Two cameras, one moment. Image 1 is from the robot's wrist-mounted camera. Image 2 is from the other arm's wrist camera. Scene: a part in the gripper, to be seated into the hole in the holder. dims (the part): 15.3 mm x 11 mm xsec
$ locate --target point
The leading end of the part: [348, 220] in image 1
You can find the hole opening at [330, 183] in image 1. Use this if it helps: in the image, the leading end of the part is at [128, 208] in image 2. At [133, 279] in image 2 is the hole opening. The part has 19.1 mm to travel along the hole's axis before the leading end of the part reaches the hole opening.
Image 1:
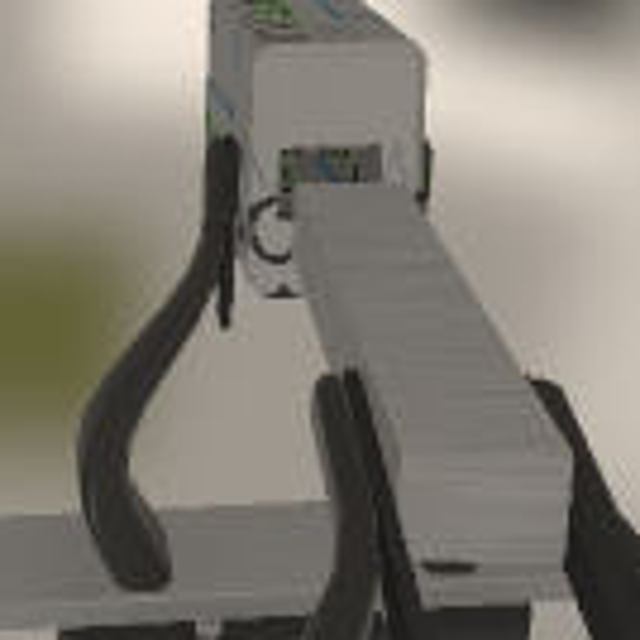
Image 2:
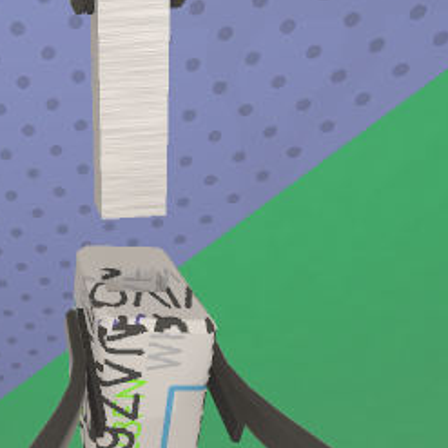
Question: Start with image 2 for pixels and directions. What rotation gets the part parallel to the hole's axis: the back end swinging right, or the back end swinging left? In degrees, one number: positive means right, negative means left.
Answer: 5
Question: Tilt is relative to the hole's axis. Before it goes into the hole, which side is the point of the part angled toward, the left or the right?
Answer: It's angled toward the right.
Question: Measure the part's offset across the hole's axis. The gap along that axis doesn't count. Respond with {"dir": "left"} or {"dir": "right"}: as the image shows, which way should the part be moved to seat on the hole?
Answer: {"dir": "right"}
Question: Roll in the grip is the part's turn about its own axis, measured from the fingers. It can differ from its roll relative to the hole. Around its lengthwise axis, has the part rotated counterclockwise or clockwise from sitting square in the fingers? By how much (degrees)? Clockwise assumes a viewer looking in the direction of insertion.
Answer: Counterclockwise, 1°
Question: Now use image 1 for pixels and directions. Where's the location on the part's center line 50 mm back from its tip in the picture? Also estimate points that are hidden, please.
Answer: [435, 405]
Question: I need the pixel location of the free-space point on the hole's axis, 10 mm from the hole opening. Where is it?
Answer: [348, 207]
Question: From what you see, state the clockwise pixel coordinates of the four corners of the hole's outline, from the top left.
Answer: [279, 148], [383, 145], [380, 217], [277, 221]
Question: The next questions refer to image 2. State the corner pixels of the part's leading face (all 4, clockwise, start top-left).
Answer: [94, 202], [153, 199], [166, 215], [102, 219]
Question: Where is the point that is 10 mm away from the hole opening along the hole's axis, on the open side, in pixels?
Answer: [137, 244]
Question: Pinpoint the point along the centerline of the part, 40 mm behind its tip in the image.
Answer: [128, 47]
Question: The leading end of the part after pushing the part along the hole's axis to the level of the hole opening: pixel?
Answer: [122, 276]
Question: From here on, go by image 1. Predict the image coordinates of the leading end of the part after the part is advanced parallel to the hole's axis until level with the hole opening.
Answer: [314, 173]
